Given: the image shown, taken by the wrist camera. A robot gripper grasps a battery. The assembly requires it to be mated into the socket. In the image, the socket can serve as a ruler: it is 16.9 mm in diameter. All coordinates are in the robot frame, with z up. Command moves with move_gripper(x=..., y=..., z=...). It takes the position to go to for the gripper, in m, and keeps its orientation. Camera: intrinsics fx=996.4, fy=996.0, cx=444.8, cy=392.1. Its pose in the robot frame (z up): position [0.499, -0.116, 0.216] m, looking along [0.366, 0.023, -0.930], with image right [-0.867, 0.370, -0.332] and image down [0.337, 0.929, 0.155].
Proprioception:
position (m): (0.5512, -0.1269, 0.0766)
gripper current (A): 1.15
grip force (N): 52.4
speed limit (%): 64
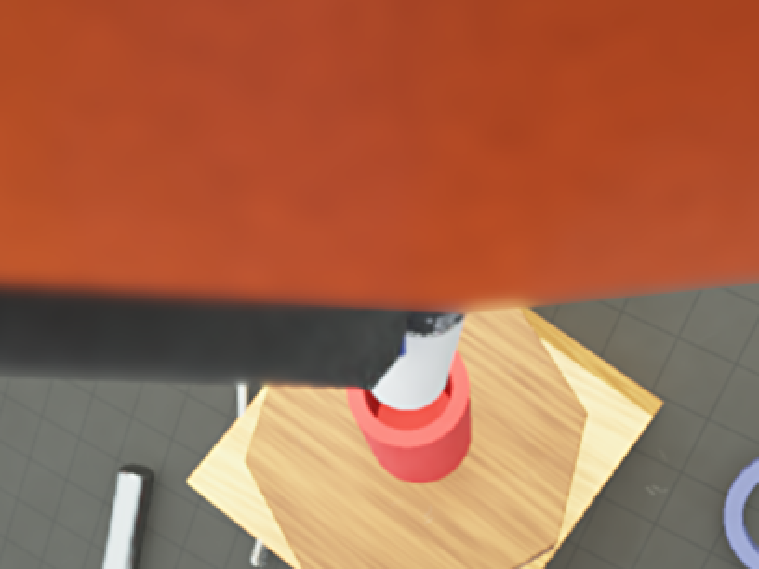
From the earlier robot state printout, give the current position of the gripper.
(0.5512, -0.1269, 0.0766)
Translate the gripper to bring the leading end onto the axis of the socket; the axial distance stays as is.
move_gripper(x=0.5517, y=-0.1276, z=0.0766)
